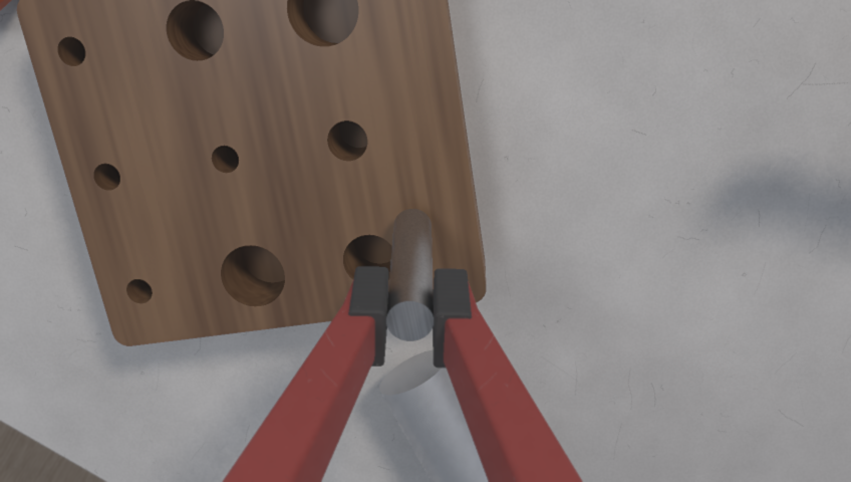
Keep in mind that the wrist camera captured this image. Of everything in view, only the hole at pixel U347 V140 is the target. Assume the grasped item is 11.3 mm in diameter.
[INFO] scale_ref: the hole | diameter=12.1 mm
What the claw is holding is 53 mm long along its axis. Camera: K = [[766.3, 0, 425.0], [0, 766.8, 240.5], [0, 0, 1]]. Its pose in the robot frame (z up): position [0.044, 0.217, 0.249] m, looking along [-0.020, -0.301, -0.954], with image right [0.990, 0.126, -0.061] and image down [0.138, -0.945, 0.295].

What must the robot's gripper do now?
Swing the grasped item's rear end 4 deg to the left and 9 deg toward the top of the picture, pivoting on its tip. Shift the grasped item 19.6 mm to the left and 24.5 mm toward the top of the picture. Then slide it straight in.
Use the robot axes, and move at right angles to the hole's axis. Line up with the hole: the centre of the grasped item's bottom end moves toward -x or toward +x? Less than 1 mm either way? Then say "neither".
-x
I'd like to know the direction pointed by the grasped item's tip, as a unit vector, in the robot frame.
[-0.08, 0.15, -0.98]
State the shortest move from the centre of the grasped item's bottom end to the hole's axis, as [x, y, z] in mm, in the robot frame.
[-22.5, 21.9, 0.0]
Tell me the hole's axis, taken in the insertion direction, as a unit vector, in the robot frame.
[0.00, 0.00, -1.00]
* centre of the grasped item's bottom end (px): (412, 225)
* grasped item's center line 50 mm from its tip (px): (410, 315)
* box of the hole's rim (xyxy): [327, 120, 367, 161]
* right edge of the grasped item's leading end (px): (431, 225)
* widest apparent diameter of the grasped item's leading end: 38 px
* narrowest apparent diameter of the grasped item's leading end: 34 px
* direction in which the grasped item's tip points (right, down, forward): [0.00, -0.45, 0.89]
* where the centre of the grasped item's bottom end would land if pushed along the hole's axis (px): (413, 221)
